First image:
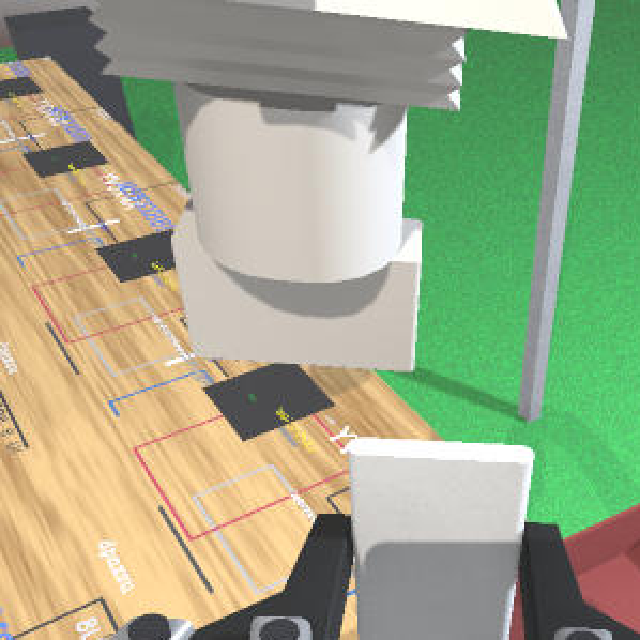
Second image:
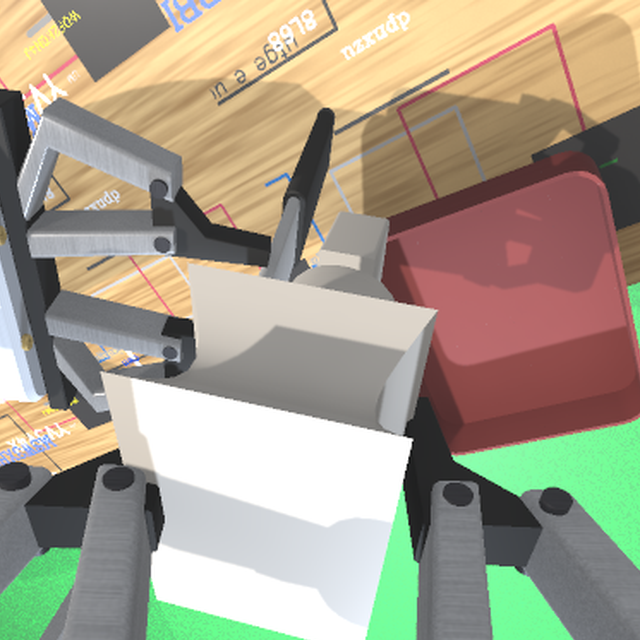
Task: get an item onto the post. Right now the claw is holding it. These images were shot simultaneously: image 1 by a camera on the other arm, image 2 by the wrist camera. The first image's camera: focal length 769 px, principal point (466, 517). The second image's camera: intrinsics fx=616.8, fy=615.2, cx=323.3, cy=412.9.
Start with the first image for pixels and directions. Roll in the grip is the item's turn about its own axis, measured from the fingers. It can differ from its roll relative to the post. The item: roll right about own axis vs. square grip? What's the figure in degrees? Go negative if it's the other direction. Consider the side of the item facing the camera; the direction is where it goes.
0

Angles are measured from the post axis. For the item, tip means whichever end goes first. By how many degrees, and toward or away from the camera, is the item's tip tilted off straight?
7 degrees, away from the camera.

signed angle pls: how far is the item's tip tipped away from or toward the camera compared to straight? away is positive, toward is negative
+7°

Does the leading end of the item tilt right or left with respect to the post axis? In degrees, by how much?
2° left

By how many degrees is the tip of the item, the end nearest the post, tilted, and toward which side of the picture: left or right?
2° to the left

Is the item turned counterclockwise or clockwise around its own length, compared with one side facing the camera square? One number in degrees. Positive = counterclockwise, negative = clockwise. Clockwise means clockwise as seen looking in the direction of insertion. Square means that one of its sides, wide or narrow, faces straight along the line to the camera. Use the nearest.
-8

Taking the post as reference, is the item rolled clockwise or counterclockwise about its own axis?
counterclockwise

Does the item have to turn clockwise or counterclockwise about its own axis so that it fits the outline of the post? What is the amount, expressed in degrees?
3° clockwise

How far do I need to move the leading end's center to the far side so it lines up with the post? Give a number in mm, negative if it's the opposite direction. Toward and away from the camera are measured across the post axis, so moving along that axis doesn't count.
-27

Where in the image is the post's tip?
(441, 450)

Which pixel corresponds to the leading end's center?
(308, 342)

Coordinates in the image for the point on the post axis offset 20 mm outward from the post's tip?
(446, 315)

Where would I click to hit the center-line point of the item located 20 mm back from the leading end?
(302, 224)

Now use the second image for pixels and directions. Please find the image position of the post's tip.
(256, 331)

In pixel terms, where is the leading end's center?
(356, 277)

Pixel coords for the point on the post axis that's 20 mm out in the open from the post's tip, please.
(240, 375)

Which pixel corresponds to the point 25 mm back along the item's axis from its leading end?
(334, 335)

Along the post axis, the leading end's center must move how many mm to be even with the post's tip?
2 mm

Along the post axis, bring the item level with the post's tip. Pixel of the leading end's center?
(357, 274)

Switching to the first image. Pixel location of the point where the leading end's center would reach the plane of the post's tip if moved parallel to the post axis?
(309, 351)

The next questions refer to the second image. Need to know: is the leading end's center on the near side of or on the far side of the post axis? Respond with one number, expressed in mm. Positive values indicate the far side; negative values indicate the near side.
-25
